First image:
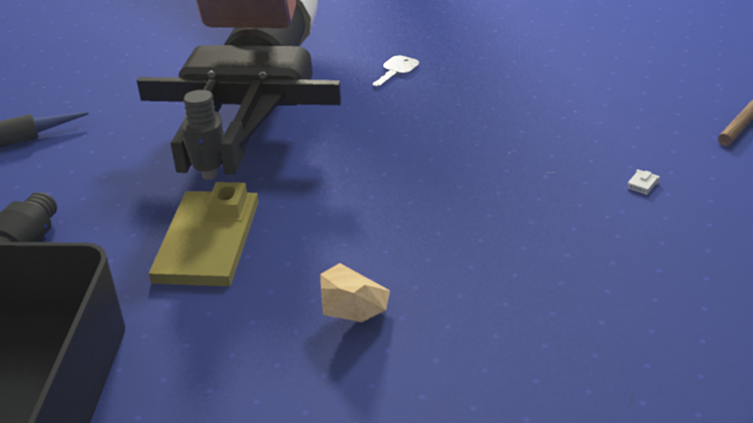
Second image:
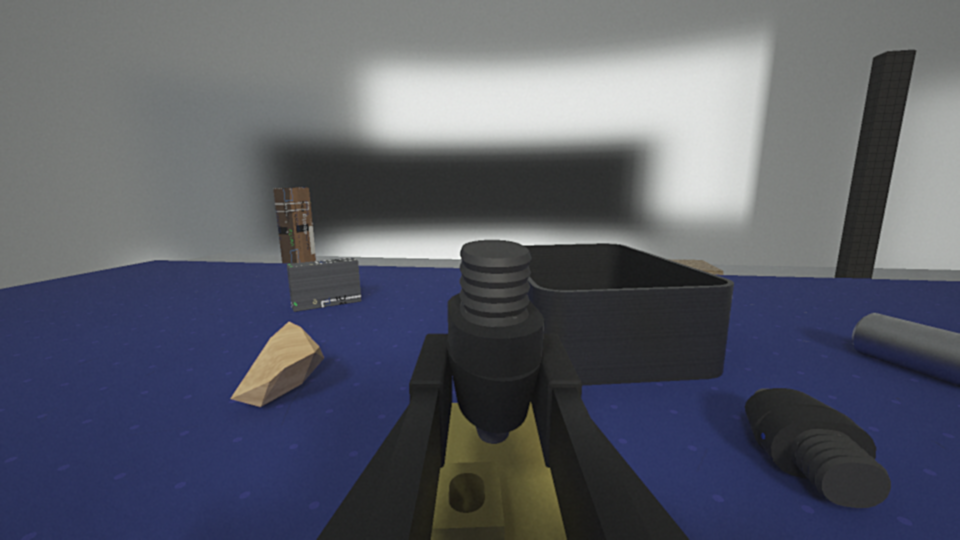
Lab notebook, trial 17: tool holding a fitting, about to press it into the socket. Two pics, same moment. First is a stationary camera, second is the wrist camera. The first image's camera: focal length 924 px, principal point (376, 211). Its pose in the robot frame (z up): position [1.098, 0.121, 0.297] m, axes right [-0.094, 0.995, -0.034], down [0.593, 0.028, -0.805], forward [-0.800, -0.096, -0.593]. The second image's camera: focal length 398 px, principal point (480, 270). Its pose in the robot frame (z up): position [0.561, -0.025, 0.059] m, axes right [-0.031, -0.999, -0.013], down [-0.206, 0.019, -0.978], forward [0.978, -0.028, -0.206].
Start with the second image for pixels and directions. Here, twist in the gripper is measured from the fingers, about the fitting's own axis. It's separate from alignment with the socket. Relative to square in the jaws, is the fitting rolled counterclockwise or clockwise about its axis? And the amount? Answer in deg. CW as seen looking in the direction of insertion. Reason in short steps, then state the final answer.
Across its leading end, its midline runs from (476, 429) to (505, 425)
Square in the fingers, that would run from (476, 427) to (506, 427)
So it's rolled about 12° counterclockwise
Answer: counterclockwise, 12 degrees

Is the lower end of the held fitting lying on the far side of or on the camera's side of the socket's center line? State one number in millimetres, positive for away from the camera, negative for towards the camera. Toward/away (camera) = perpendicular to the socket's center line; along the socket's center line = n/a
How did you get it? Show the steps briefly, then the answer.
The second image: leading end at (491, 427), socket at (466, 491)
The first image: leading end at (209, 174), socket at (226, 193)
Let g be the gap along the axis, d the offset away from the second image's camera, and s the offset to the right in the second image
s ≈ 6.9 mm
In the second image it looks 14.9 mm out along the axis: 0.76 g + 0.66 d - 0.02 s = 14.9
In the first image it looks 12.4 mm out along the axis: 0.83 g - 0.53 d + 0.18 s = 12.4
Solving: g = 16.1 mm, d = 4.2 mm
Answer: 4.2

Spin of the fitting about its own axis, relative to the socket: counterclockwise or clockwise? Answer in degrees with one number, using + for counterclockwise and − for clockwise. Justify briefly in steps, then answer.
Across its leading end, its midline runs from (476, 429) to (505, 425)
Matched to the socket, that would run from (476, 427) to (506, 427)
So it's rolled about 10° counterclockwise
Answer: 10

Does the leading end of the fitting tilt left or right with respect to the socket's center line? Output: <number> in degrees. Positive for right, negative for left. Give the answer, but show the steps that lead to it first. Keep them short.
Leading end at (491, 427)
50 mm back along its center line: (494, 248)
If it were straight, that would be at (489, 244)
The difference has a component of 4.0 px right
At about 4.18 px/mm, that's 4.0 / 4.18 = 1.0 mm
Its top leans asin(1.0 / 50) = 1° that way, so its leading end points left
Answer: -1
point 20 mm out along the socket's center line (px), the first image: (222, 165)
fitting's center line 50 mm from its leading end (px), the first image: (197, 96)
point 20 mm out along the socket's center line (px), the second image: (465, 424)
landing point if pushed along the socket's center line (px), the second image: (491, 479)
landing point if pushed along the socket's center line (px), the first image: (213, 197)

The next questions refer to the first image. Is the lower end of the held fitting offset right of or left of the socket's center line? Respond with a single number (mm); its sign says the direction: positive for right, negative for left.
-7.9

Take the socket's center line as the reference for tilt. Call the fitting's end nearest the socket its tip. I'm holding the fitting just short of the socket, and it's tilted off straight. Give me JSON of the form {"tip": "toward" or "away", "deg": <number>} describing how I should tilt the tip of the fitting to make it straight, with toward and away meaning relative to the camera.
{"tip": "away", "deg": 6}

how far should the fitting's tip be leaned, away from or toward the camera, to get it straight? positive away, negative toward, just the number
+6°
